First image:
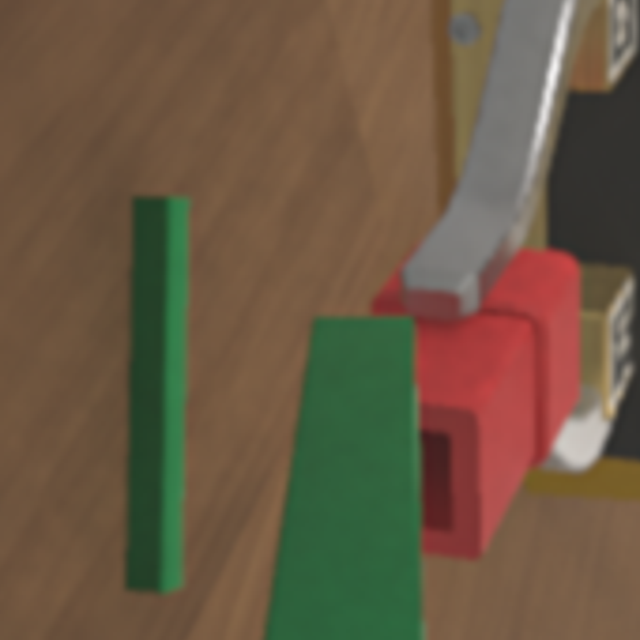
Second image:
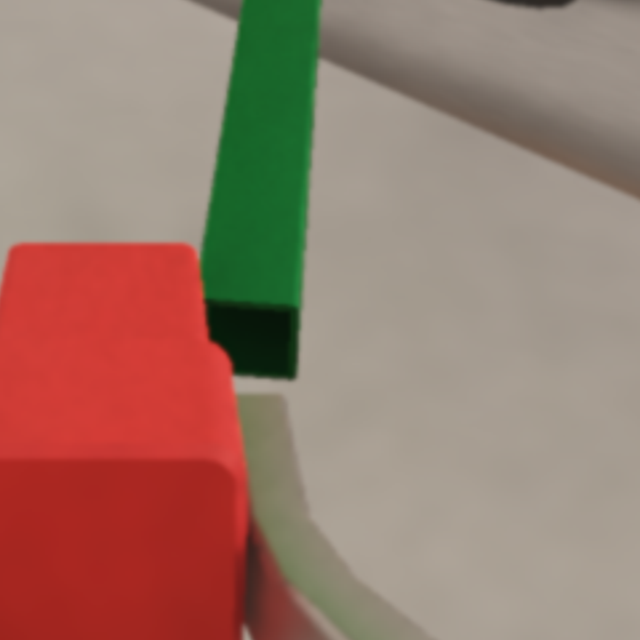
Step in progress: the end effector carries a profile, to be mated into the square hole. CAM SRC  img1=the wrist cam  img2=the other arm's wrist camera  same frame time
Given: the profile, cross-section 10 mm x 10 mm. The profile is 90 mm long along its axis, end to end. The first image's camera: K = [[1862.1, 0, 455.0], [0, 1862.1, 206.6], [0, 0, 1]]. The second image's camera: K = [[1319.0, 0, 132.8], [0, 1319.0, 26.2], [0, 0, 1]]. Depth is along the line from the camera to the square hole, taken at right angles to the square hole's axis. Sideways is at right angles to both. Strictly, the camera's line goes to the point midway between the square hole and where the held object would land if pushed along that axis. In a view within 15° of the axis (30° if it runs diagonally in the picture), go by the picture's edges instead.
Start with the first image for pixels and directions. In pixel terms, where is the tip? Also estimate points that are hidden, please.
(363, 364)
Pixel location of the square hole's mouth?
(397, 476)
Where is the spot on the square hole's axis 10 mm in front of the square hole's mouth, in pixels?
(364, 527)
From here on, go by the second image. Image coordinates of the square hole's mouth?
(102, 330)
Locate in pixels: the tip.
(245, 340)
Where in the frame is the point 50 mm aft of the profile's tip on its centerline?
(278, 51)
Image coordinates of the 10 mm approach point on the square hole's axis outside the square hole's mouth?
(105, 284)
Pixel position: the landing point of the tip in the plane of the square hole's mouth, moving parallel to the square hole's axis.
(247, 352)
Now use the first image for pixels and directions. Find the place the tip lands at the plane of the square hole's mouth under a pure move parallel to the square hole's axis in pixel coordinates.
(371, 354)
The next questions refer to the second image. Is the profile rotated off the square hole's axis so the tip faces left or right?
left
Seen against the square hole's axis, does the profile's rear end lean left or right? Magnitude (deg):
right, 10.1°
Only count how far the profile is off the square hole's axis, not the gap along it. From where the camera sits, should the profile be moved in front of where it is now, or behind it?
in front
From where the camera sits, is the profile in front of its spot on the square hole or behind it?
behind
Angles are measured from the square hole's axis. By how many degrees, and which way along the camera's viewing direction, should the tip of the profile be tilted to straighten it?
18.4° toward the camera
